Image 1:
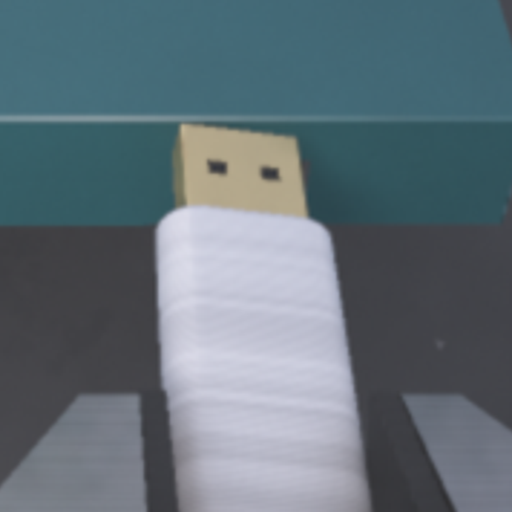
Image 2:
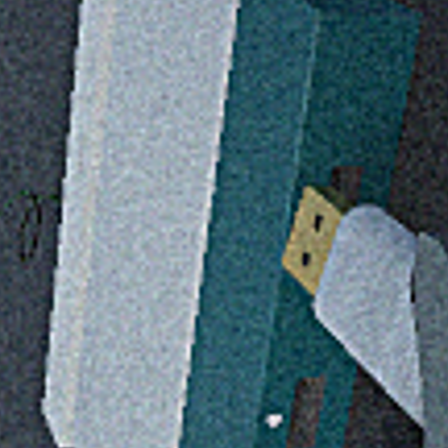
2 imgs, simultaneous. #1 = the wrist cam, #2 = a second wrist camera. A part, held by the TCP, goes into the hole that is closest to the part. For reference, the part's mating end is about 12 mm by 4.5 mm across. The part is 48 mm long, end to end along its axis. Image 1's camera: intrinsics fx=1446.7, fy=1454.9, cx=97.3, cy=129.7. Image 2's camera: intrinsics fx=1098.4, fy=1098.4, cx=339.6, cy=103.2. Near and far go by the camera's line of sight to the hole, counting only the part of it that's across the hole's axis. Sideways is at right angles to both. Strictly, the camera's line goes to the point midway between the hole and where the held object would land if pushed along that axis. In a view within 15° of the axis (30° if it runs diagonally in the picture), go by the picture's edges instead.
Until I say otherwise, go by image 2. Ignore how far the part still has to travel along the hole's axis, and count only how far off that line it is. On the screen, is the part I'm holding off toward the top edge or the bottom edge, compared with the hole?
bottom
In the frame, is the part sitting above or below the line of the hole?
Below
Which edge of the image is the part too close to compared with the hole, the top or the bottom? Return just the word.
bottom
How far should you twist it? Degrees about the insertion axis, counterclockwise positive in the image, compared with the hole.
+10
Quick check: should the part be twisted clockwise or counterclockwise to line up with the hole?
counterclockwise
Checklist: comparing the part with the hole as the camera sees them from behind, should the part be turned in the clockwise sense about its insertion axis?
No
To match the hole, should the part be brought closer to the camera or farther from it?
Farther
